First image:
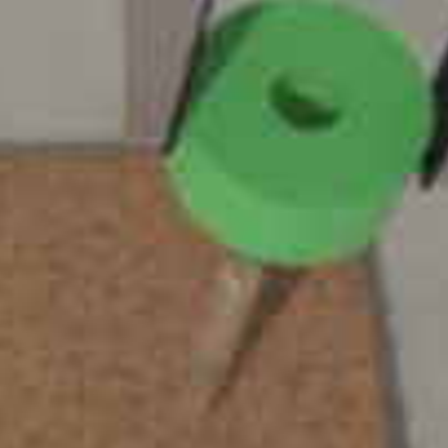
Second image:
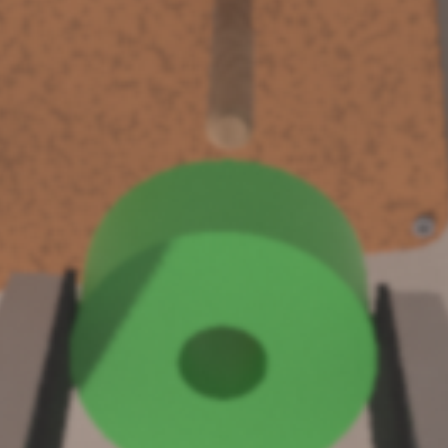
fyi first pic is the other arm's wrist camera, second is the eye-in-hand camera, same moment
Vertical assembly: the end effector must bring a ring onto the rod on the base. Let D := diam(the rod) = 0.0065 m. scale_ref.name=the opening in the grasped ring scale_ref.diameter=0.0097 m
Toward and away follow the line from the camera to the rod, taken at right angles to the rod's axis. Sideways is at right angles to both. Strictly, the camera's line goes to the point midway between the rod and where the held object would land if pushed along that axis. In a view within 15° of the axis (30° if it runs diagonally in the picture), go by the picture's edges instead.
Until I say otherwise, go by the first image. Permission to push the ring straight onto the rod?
Yes. It's lined up and straight, so push it straight on.
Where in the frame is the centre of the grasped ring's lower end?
(286, 158)
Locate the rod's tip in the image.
(244, 268)
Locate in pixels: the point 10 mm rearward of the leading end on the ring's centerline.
(299, 122)
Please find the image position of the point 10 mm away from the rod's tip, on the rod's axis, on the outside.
(255, 238)
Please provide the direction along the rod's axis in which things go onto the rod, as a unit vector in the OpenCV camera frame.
[0.01, 0.48, 0.87]
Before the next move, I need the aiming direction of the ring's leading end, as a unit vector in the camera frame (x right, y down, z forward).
[0.01, 0.49, 0.87]
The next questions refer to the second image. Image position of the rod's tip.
(229, 131)
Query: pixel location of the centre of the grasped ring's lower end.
(225, 281)
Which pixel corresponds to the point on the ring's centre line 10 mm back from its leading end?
(223, 331)
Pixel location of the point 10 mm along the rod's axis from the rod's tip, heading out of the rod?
(229, 166)
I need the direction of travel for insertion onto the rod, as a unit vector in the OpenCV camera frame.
[0.00, -0.46, 0.89]
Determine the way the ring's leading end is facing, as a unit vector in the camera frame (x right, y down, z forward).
[0.01, -0.46, 0.89]
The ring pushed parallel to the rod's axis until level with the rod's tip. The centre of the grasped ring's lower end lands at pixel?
(229, 137)
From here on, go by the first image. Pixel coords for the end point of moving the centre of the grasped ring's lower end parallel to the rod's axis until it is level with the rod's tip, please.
(243, 273)
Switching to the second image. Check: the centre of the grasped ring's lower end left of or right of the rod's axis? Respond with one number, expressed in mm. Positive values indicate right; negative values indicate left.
-0.1
